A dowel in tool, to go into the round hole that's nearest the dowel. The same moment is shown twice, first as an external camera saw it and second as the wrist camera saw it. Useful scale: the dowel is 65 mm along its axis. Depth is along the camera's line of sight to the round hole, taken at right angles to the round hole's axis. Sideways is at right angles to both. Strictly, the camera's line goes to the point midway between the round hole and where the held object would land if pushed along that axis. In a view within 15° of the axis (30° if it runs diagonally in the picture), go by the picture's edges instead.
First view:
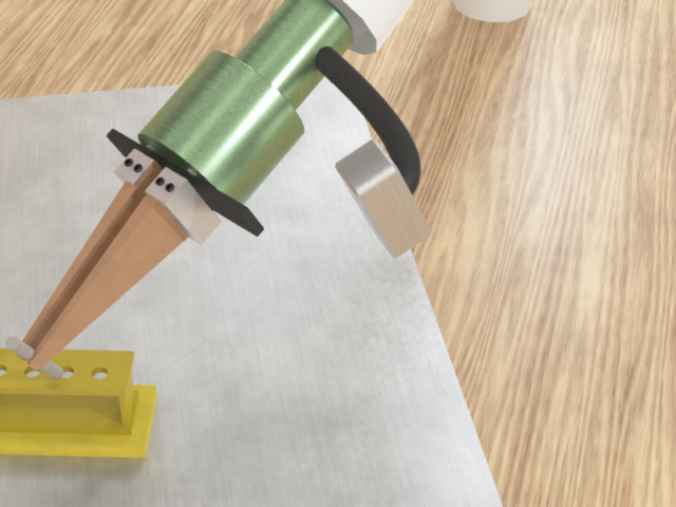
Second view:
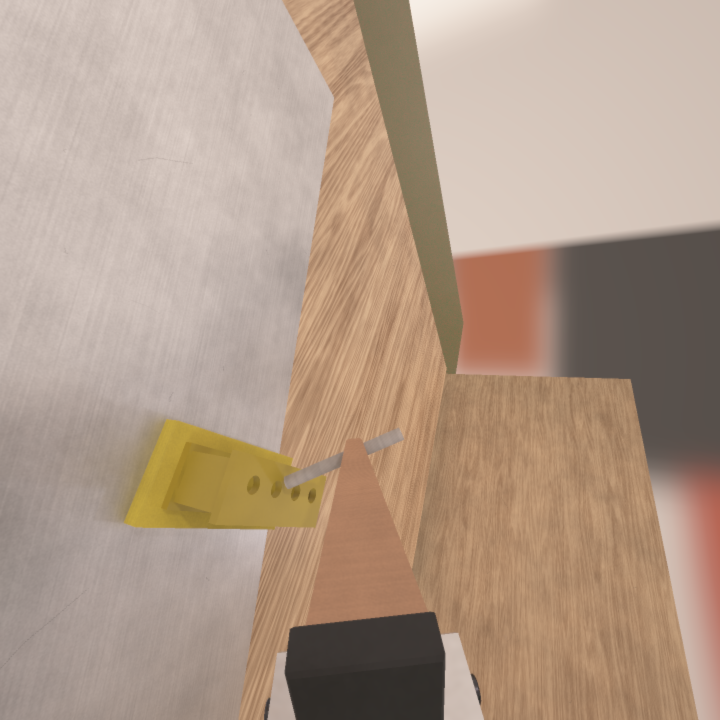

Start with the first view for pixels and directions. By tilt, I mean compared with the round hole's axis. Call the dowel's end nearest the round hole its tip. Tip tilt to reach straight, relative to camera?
28.5° toward the camera.

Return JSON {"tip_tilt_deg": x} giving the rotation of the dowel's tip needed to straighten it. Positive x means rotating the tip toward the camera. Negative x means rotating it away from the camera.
{"tip_tilt_deg": 28.5}

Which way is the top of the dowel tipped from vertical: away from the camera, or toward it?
toward

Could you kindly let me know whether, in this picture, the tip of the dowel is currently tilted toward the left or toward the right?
The tip is tilted toward the right.

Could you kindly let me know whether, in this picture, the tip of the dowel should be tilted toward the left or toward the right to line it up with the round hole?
The tip should be tilted toward the left.

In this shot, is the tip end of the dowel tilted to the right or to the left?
It's tilted to the right.

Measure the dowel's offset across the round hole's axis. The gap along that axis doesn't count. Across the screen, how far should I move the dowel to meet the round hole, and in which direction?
4.3 mm to the right

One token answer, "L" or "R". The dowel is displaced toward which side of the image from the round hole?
L

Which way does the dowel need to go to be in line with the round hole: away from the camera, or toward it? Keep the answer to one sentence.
It needs to go away from the camera.

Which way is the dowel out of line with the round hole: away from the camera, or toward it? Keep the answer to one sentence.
It is out of line toward the camera.

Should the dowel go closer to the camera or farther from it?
Farther
